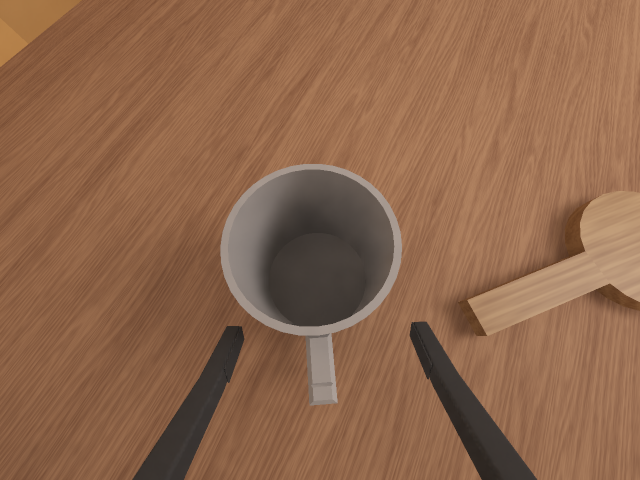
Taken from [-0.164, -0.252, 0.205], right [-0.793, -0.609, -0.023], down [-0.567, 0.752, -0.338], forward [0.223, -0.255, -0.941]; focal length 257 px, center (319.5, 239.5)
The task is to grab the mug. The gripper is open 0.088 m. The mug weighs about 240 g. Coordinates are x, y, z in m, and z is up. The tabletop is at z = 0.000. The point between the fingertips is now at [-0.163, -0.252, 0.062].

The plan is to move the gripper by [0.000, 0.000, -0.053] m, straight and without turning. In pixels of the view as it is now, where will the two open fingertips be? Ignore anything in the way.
[265, 332] and [387, 329]

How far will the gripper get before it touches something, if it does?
All the way

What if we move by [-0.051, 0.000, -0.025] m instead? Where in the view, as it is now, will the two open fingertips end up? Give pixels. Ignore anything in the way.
[320, 389] and [474, 386]
